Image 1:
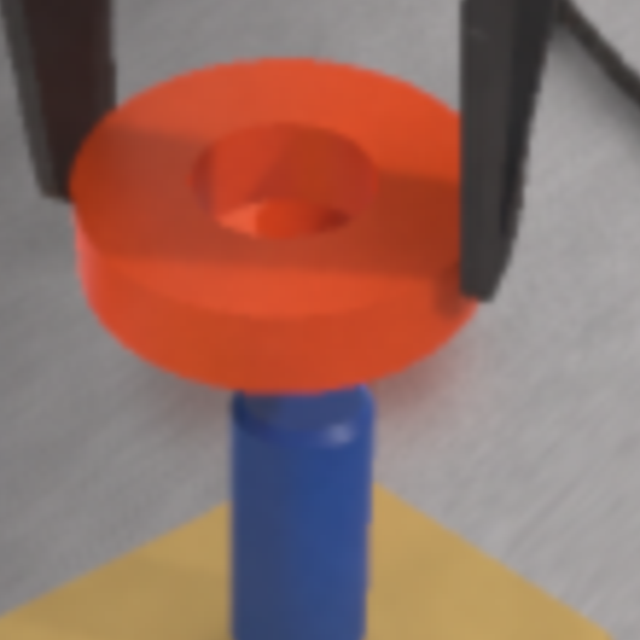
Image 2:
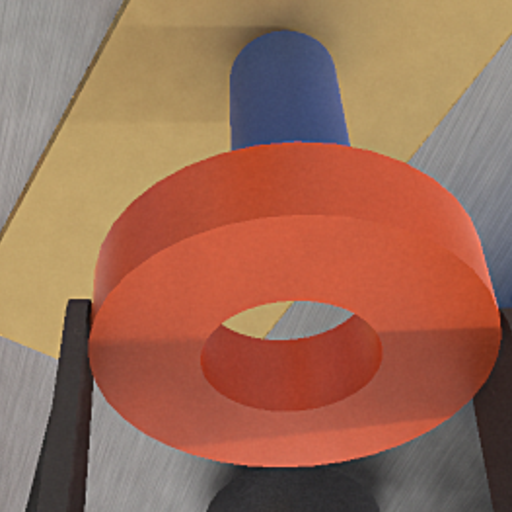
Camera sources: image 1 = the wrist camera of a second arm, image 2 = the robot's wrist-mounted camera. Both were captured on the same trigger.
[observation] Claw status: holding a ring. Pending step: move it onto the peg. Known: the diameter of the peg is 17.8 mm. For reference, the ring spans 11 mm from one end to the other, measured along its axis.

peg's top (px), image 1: (303, 396)
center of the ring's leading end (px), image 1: (286, 256)
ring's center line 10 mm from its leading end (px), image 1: (285, 188)
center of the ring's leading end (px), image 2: (284, 287)
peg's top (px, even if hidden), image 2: (295, 201)
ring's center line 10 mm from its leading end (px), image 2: (290, 350)
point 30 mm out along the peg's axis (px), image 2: (310, 346)
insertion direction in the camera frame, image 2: [0.06, -0.62, 0.79]
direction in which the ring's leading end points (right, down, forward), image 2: [0.03, -0.74, 0.67]
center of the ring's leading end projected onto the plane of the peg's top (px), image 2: (277, 201)
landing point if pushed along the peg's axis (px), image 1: (284, 393)

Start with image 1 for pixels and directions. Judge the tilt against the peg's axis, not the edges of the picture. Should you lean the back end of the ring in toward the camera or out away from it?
away

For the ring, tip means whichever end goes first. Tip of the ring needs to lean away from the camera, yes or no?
No

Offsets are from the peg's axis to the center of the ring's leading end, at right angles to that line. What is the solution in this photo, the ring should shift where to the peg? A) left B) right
B

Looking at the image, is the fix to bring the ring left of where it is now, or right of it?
The fix is to bring it right.

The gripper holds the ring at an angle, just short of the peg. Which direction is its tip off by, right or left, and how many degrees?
Right, 1.8 degrees

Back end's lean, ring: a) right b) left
b

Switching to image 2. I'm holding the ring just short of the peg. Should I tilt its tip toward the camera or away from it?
Away from the camera.

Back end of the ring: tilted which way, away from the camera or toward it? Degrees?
Away from the camera, 9.8°
